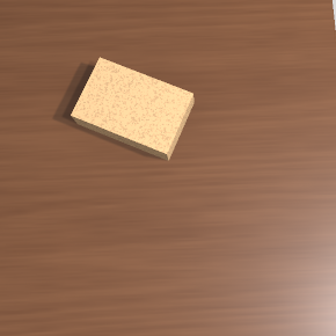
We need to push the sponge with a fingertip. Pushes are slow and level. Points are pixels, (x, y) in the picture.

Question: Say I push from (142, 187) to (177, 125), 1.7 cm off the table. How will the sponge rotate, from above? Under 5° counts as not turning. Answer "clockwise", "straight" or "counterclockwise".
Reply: counterclockwise
